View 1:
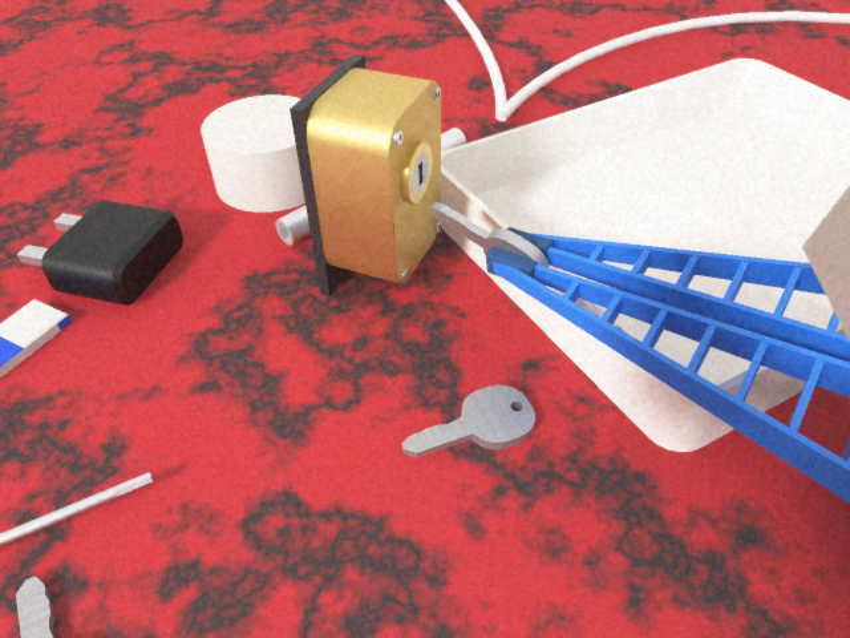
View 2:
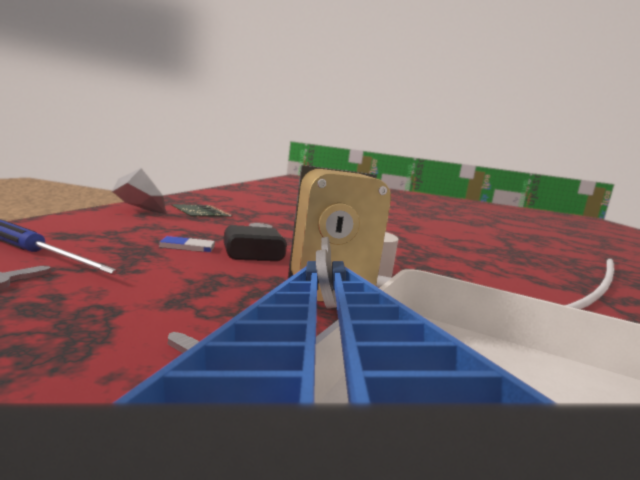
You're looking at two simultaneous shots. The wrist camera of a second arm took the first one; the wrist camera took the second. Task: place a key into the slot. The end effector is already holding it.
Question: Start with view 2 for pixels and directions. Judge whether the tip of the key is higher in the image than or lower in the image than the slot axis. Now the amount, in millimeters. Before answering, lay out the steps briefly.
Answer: Tip at (325, 239), slot at (339, 224)
Gap along the axis ≈ 7.4 mm
Pushed straight in, it lands at (322, 235)
Its miss has a component of 10.4 px toward the bottom of the picture
Scale that way ≈ 2.0 px/mm
Offset = 10.4 / 2.0 = 5.2 mm
So: 5.2 mm lower

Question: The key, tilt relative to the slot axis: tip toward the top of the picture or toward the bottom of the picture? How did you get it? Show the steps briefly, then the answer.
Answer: Tip at (325, 239)
30 mm back along its center line: (326, 275)
If it were straight, that would be at (340, 257)
The difference has a component of 18.8 px toward the bottom of the picture
At about 2.38 px/mm, that's 18.8 / 2.38 = 7.9 mm
Its rear end leans asin(7.9 / 30) = 15° that way, so its tip points toward the top of the picture
So: Up

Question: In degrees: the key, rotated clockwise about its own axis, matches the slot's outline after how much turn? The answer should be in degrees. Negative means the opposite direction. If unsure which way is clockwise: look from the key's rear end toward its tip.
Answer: 22
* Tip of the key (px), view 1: (432, 206)
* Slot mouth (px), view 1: (420, 173)
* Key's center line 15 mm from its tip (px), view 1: (470, 230)
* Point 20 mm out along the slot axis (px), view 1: (477, 185)
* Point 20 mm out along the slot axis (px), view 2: (350, 233)
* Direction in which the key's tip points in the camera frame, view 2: [0.00, -0.49, 0.87]
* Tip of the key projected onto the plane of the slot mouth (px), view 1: (412, 201)
